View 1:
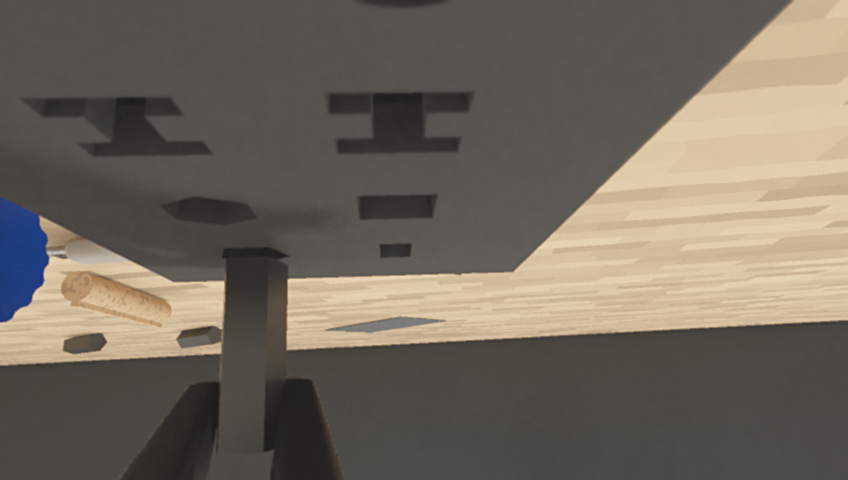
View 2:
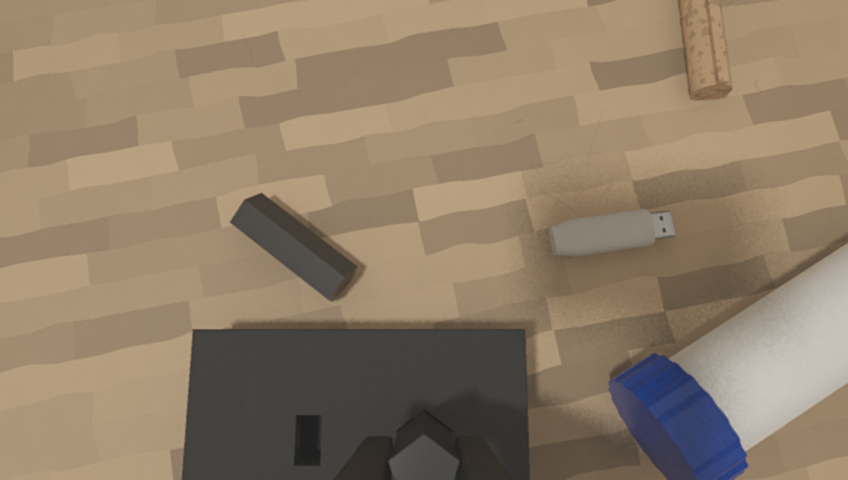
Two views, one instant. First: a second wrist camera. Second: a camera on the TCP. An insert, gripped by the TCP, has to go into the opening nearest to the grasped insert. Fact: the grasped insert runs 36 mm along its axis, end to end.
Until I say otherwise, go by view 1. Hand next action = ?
It's lined up and straight, so guide it straight in.
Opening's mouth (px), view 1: [253, 254]
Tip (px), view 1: [254, 263]
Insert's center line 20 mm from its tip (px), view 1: [250, 363]
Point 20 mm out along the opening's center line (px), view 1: [250, 354]
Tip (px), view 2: [423, 440]
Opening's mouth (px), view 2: [424, 440]
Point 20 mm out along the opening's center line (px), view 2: [424, 455]
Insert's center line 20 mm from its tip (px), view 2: [423, 456]
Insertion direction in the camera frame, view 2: [0.00, 0.18, 0.98]
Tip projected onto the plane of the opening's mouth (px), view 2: [423, 439]
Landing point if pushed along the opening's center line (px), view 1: [254, 255]
